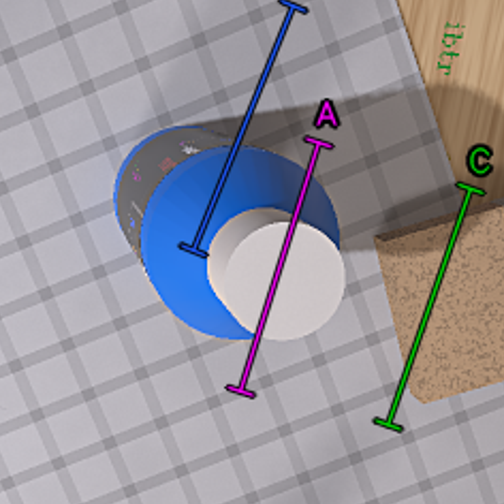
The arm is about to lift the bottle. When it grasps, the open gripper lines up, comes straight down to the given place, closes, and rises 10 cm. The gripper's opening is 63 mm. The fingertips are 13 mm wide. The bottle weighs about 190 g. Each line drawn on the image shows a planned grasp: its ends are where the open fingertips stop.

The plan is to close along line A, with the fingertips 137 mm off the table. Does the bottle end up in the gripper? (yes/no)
yes
